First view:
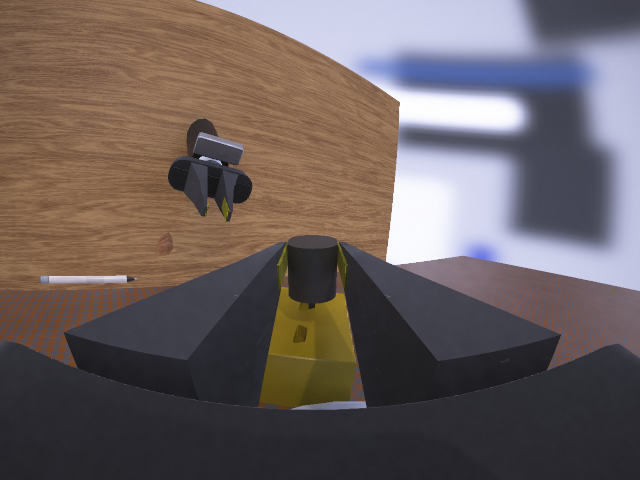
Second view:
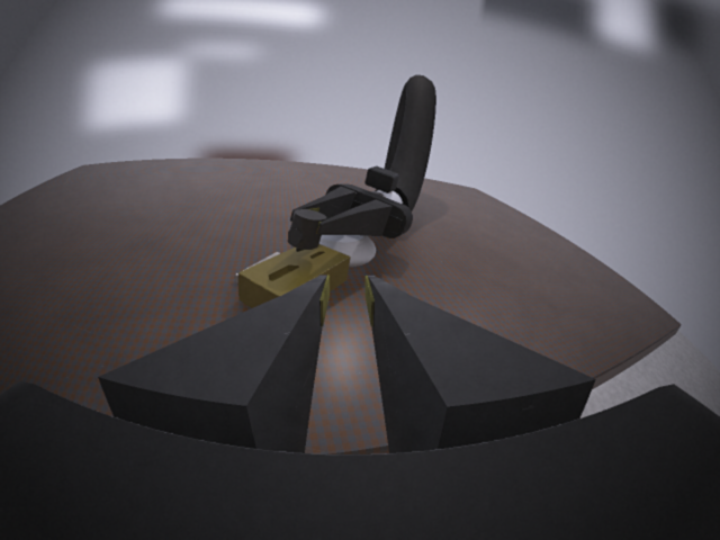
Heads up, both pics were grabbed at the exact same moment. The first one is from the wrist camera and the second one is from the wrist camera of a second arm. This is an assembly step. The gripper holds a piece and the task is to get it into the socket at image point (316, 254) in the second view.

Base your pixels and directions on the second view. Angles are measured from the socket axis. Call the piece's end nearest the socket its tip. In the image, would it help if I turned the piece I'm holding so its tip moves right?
Yes
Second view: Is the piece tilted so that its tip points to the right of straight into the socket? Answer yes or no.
no
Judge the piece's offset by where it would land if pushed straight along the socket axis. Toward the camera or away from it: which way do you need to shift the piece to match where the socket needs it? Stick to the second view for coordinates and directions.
Away
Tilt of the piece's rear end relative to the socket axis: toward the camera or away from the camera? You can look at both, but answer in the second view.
Away
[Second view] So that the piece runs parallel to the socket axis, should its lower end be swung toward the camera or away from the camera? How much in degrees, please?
Away, 3°
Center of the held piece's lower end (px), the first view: (312, 301)
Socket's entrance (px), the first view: (300, 333)
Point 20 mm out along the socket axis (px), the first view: (304, 296)
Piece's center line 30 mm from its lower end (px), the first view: (312, 250)
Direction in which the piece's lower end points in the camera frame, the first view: [-0.01, 0.98, 0.22]
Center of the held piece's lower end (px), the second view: (301, 249)
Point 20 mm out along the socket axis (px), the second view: (319, 236)
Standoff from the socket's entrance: 1.07 cm
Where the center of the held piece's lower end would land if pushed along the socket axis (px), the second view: (300, 259)
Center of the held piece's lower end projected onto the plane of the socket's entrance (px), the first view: (310, 319)
